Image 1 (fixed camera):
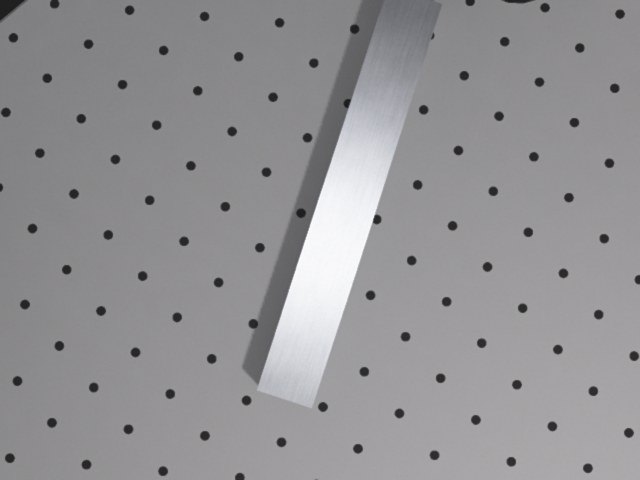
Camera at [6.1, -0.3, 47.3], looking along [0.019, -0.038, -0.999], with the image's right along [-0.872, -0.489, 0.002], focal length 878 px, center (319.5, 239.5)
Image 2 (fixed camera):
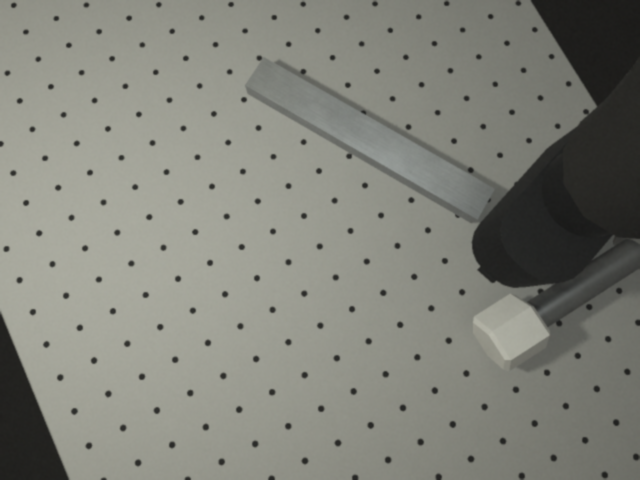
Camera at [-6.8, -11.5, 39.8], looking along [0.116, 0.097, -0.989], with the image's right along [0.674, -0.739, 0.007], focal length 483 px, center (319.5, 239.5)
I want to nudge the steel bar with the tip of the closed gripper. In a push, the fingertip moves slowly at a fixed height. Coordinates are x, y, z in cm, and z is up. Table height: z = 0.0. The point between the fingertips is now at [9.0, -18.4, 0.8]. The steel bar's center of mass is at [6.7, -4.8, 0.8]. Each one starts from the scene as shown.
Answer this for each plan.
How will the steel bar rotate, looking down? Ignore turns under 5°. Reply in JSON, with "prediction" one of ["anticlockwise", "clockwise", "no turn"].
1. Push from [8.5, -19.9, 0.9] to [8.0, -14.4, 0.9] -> {"prediction": "no turn"}
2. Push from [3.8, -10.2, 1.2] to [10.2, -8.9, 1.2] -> {"prediction": "anticlockwise"}
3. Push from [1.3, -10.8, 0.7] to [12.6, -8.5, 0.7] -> {"prediction": "anticlockwise"}
